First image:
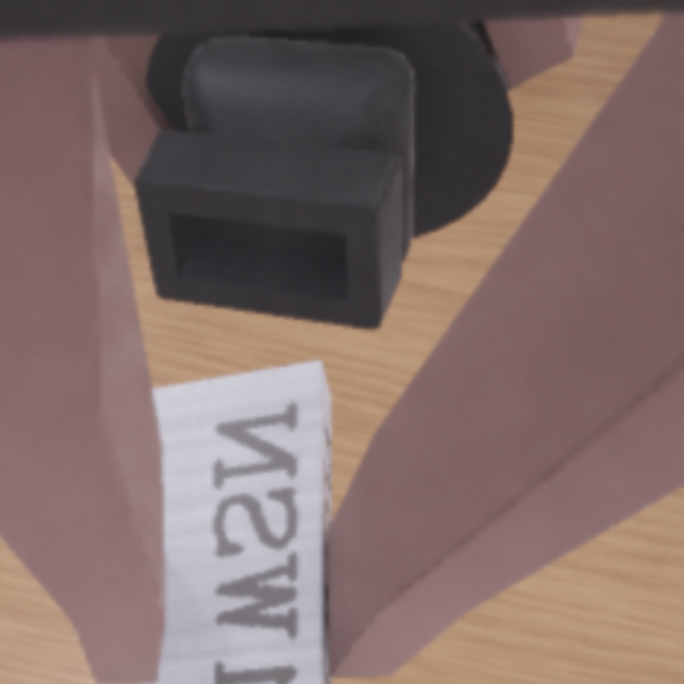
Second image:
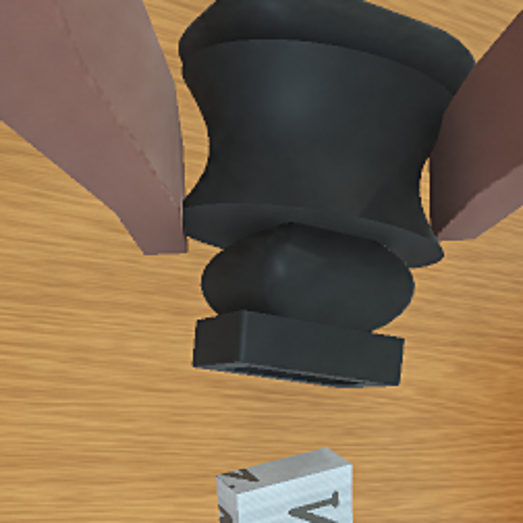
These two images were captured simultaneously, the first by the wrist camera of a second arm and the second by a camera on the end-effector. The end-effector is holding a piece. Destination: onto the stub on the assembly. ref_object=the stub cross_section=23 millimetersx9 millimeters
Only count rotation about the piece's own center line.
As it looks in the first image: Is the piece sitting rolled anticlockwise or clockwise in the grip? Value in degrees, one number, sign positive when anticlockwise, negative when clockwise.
-27
